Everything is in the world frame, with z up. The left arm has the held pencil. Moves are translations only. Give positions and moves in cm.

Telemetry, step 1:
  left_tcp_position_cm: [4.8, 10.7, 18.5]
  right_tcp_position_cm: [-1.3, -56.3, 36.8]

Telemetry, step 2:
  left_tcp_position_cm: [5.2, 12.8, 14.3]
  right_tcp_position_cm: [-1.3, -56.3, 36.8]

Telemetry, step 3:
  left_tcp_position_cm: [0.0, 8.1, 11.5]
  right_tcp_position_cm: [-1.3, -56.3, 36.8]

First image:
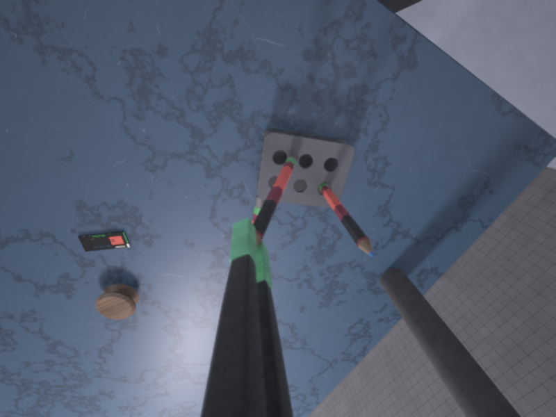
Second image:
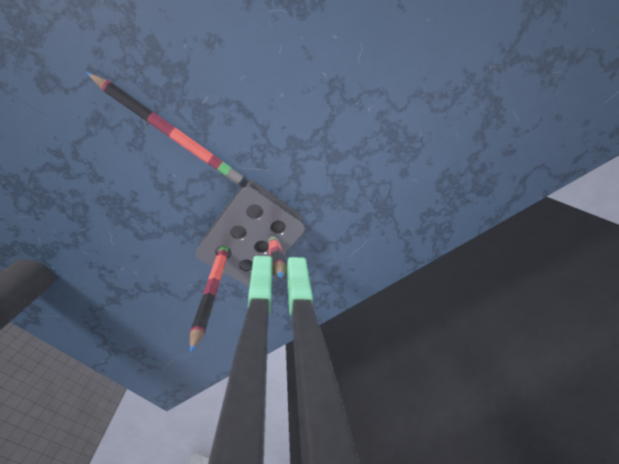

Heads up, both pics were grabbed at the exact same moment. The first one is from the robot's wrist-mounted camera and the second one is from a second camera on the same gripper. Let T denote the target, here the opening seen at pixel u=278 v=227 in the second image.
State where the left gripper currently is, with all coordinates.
[0.0, 8.1, 11.5]

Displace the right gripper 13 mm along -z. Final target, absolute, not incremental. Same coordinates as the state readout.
[-1.3, -56.3, 35.5]

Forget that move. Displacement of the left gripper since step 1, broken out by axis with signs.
[-4.8, -2.6, -7.0]

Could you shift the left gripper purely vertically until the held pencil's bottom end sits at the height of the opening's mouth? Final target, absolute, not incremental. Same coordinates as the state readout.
[0.0, 8.1, 11.2]
